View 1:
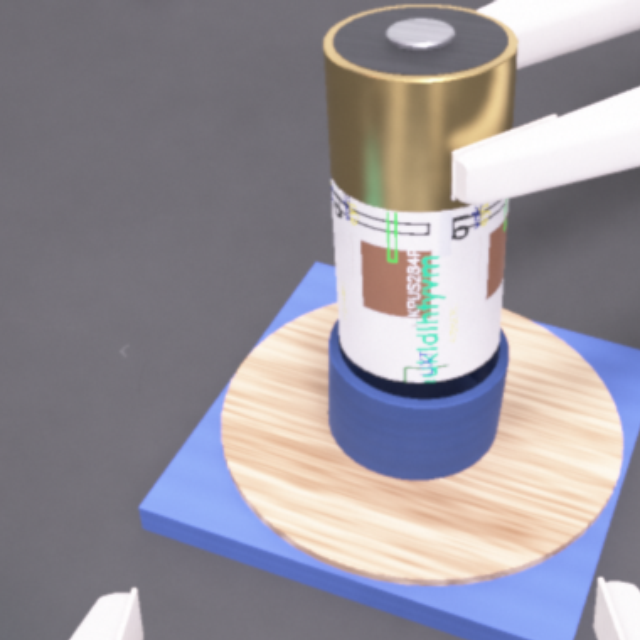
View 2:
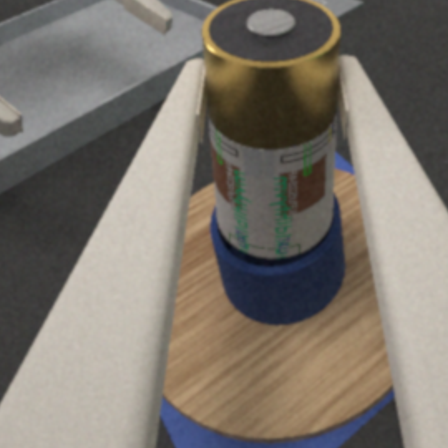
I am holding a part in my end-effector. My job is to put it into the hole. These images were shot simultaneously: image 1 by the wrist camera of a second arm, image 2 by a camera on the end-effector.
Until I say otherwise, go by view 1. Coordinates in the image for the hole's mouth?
[419, 343]
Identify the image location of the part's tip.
[419, 333]
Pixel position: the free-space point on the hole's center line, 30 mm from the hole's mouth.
[429, 222]
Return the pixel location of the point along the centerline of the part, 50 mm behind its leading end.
[420, 101]
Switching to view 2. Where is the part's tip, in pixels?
[274, 208]
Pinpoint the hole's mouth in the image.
[275, 215]
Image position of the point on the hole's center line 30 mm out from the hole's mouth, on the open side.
[261, 135]
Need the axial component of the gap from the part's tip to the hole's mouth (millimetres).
2.6 mm
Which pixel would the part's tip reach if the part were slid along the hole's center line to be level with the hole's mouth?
[275, 215]
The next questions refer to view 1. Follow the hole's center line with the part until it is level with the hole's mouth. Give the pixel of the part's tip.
[418, 343]
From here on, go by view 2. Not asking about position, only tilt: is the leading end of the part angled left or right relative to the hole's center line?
left
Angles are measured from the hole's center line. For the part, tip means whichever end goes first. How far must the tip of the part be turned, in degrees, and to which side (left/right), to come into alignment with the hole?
6 degrees, right
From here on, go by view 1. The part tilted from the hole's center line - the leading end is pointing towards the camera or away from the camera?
towards
